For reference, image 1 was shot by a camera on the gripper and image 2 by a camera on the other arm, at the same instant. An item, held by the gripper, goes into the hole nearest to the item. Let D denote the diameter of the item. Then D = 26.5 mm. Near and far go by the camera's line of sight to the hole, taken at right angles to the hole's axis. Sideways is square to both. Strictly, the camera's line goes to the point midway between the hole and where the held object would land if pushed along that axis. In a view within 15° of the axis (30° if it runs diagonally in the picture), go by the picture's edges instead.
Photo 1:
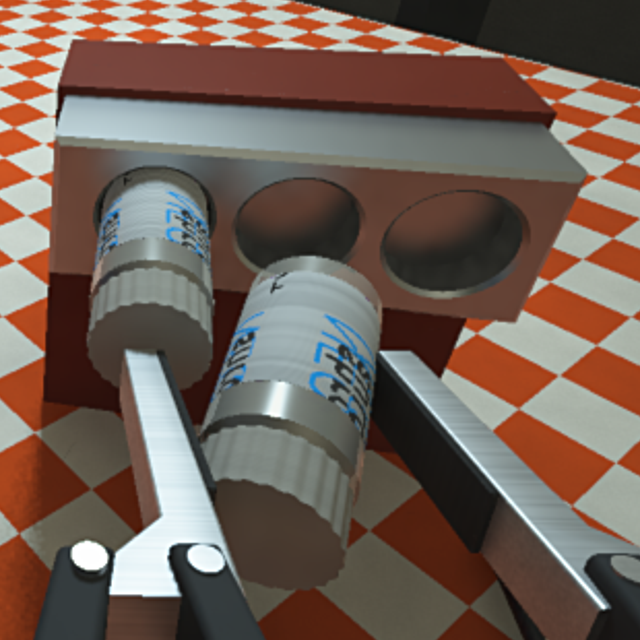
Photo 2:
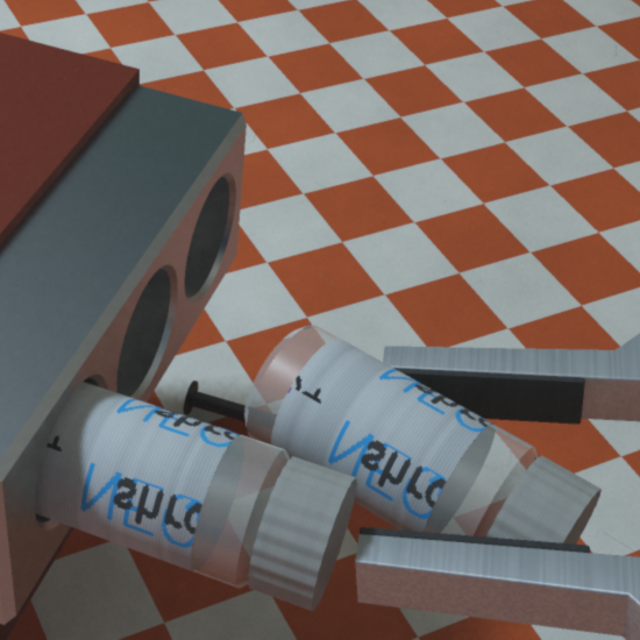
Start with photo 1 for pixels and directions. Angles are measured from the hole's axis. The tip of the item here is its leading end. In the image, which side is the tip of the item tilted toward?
Right
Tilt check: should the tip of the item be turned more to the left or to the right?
left
